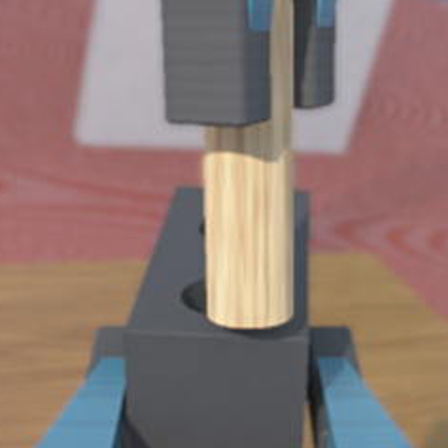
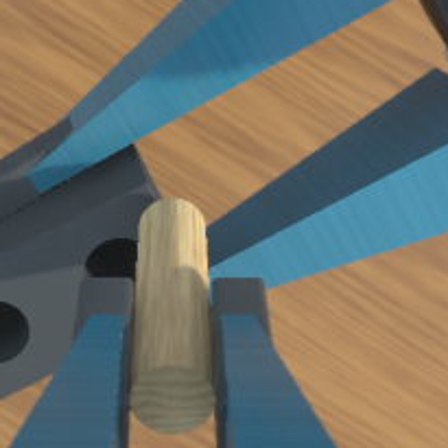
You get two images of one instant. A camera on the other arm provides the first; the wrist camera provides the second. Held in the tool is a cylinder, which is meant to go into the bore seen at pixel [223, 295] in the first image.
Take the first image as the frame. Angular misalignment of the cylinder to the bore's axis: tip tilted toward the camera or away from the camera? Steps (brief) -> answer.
If it were straight, the cylinder would be seen about 61° from end-on
It's seen about 72° from end-on
Its back end leans 72 - 61 = 11° away from the camera, so its tip points toward the camera
So: Toward
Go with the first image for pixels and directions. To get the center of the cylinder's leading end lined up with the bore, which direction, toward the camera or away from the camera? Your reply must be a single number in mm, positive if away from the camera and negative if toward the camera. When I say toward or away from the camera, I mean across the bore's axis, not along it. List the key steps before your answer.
The first image: tip at [250, 314], bore at [223, 295]
The second image: tip at [172, 227], bore at [119, 270]
Let g be the gap along the axis, d the offset away from the first image's camera, and s the offset to the right in the first image
s ≈ 3.9 mm
In the first image it looks -2.5 mm out along the axis: 0.89 g + 0.46 d - 0.01 s = -2.5
In the second image it looks 10.8 mm across the axis (right is positive): -0.95 d - 0.3 s = 10.8
Solving: g = 3.7 mm, d = -12.6 mm
So: 12.6
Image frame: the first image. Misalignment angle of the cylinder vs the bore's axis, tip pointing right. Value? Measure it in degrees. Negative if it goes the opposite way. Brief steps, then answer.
Tip at [250, 314]
20 mm back along its center line: [248, 170]
If it were straight, that would be at [252, 177]
The difference has a component of 4.0 px left
At about 7.7 px/mm, that's 4.0 / 7.7 = 0.5 mm
Its back end leans asin(0.5 / 20) = 1° that way, so its tip points right
So: 1
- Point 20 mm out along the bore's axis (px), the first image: [223, 171]
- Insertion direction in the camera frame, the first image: [0.00, 0.90, 0.43]
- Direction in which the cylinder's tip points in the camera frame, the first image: [0.02, 0.96, 0.26]
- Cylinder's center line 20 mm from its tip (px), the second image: [172, 287]
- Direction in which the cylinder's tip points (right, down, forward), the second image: [0.00, -0.45, 0.89]
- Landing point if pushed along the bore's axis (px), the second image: [169, 219]
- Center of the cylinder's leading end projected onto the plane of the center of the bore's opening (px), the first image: [249, 337]
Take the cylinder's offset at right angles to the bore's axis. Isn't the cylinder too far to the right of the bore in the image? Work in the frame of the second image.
Yes
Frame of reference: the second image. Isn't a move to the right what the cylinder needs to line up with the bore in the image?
No
